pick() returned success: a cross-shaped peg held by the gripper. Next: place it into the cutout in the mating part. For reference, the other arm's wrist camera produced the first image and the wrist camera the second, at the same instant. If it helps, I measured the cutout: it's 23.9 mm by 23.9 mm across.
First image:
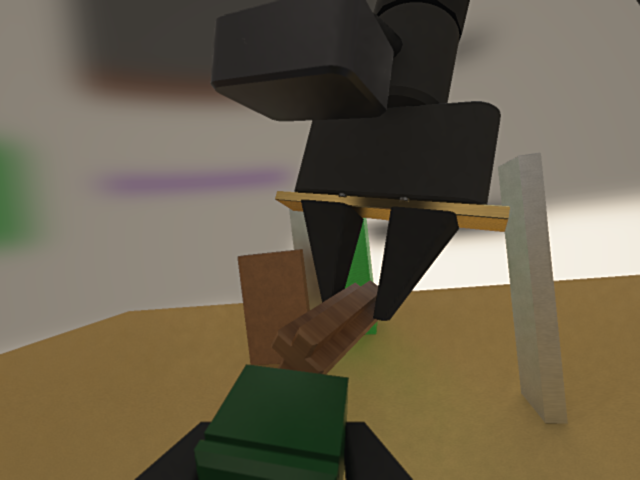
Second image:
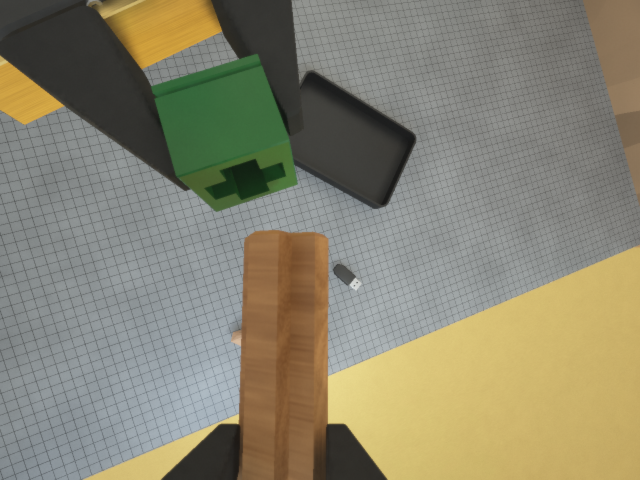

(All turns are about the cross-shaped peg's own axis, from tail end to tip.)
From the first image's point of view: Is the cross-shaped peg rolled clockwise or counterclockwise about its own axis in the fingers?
Clockwise
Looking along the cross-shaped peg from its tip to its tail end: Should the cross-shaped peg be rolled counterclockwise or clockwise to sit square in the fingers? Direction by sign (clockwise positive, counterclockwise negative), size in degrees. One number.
-25
